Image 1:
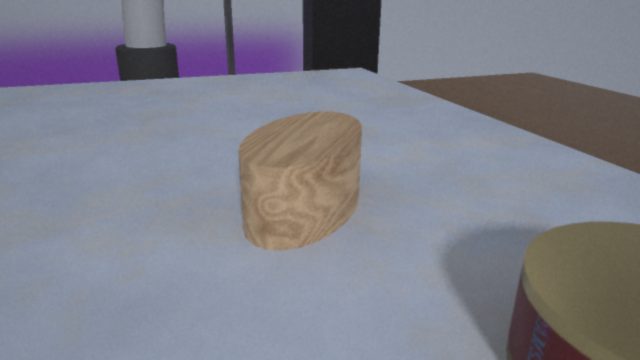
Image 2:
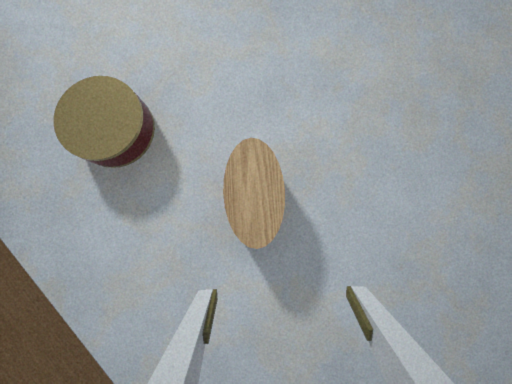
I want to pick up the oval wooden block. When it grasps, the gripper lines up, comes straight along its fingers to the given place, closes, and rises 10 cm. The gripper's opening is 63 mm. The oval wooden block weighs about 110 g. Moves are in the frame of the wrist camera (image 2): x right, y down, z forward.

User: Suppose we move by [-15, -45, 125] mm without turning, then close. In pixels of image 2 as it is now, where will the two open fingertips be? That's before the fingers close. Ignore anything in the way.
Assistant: [220, 197] and [286, 195]

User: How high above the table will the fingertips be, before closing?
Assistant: 26 mm

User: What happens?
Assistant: It's held firmly, and lifts cleanly.

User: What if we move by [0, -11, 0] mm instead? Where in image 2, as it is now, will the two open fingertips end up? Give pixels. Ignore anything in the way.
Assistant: [217, 271] and [345, 268]

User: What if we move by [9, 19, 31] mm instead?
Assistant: [239, 306] and [344, 304]

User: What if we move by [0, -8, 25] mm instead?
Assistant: [223, 264] and [331, 262]

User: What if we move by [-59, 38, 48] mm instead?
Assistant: [139, 322] and [233, 320]
